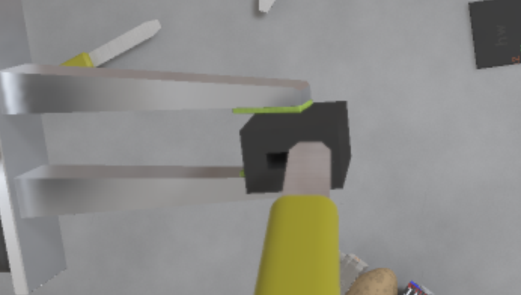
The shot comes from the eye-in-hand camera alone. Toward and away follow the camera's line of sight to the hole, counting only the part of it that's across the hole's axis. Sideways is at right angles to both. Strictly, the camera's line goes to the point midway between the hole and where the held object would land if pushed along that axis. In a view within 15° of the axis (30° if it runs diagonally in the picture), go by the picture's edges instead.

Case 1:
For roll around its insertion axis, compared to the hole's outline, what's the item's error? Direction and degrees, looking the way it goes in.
Clockwise 5°

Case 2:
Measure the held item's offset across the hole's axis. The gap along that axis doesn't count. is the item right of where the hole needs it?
yes

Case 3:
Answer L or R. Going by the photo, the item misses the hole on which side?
R

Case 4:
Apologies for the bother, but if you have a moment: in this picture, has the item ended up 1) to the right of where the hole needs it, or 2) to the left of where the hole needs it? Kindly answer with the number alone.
1

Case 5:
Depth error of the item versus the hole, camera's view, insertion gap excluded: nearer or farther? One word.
nearer

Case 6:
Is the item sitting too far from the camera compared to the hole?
No

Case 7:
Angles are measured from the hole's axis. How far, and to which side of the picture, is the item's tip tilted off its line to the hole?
6° to the left

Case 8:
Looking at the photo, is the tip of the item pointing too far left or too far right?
It's pointing too far left.

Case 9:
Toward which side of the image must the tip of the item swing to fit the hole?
Right
